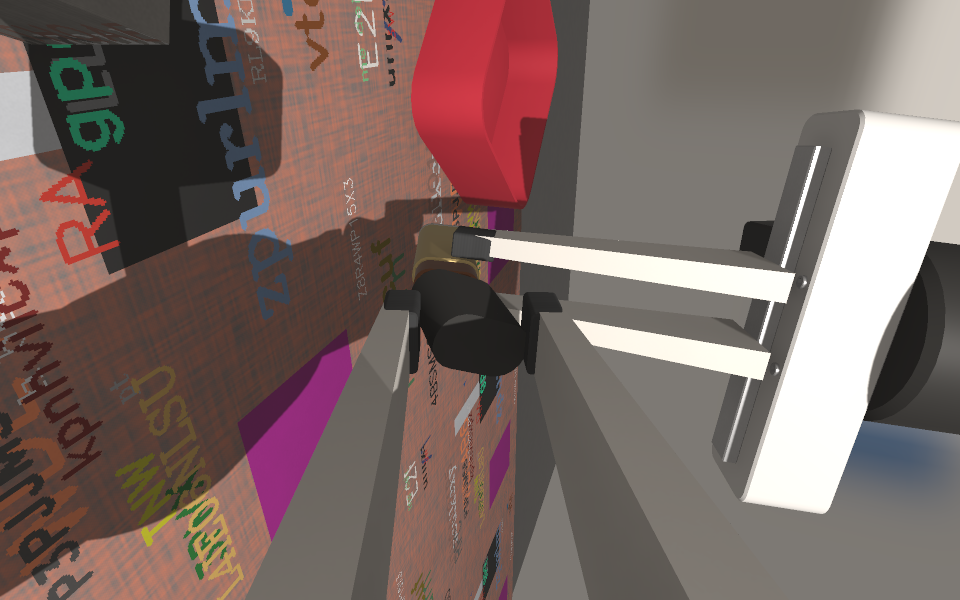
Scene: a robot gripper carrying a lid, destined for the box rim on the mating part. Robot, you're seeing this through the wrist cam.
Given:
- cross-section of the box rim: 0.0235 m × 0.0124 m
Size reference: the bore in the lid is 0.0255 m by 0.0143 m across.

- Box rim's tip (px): [446, 287]
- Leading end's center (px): [452, 298]
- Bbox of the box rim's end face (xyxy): [413, 268, 479, 304]
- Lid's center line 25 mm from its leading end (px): [477, 339]
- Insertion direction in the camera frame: [-0.08, -0.31, 0.95]
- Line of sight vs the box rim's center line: 16.4°
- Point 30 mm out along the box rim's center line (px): [448, 315]
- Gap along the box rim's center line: 21.7 mm
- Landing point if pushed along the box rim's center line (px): [451, 279]
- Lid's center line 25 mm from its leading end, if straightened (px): [455, 326]
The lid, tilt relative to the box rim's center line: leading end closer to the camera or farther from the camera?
Closer
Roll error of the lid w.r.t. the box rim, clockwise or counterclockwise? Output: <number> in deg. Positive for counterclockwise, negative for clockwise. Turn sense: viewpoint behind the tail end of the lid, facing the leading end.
-16.0
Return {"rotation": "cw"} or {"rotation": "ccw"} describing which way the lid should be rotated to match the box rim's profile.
{"rotation": "ccw"}
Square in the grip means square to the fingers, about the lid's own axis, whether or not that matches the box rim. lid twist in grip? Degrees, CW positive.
+22.2°
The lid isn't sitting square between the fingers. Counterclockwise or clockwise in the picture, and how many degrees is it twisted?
Clockwise, 22.2°
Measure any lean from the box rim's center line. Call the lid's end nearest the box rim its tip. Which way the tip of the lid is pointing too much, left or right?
It points too much to the left.
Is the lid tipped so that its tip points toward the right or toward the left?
Its tip points toward the left.
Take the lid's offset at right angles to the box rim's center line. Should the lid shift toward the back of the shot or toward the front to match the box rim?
Toward the back
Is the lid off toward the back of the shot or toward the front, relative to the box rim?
Toward the front
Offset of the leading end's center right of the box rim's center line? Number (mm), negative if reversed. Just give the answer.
1.8
